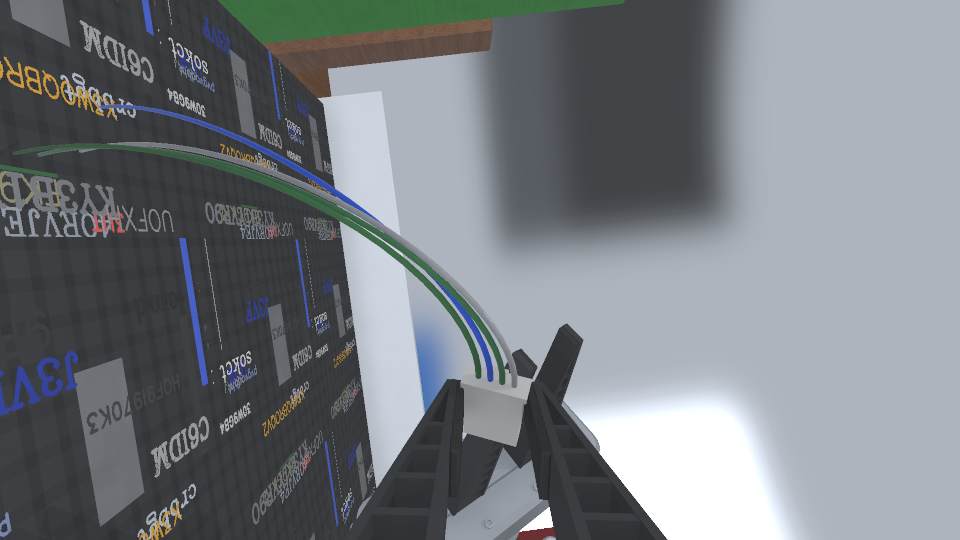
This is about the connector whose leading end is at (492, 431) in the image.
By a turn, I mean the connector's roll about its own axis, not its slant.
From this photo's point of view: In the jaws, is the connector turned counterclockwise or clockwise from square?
clockwise

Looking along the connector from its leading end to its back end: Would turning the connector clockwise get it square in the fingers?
yes
